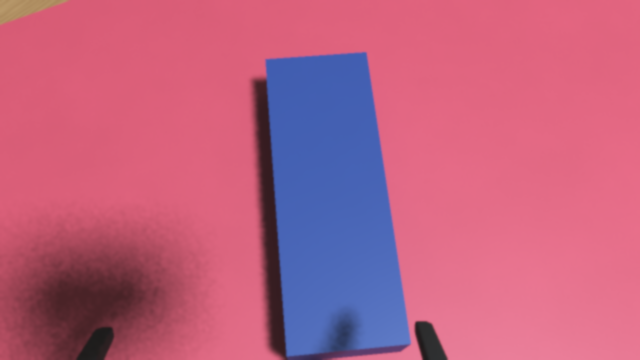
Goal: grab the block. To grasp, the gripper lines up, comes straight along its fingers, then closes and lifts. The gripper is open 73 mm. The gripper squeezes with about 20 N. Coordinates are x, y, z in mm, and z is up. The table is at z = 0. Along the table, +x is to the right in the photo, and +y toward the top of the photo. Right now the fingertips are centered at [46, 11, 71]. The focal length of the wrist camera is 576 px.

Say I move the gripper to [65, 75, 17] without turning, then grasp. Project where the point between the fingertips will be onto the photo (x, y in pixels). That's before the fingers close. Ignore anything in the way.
[331, 174]

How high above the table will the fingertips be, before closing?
17 mm

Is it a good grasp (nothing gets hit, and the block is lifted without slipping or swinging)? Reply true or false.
true

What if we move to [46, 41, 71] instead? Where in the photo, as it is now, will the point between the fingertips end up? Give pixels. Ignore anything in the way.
[269, 212]

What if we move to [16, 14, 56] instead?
[156, 327]
